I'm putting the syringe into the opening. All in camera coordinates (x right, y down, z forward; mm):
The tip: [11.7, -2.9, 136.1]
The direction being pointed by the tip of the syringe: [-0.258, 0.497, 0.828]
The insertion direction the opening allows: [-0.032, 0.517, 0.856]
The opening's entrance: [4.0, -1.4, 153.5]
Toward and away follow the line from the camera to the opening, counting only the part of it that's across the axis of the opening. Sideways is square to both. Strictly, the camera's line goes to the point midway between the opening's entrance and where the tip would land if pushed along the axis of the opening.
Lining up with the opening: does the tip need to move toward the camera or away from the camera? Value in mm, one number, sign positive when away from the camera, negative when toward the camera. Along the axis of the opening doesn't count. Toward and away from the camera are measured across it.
7
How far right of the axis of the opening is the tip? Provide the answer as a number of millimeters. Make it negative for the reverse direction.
8
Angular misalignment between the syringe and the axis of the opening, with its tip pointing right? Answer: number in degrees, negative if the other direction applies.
-13
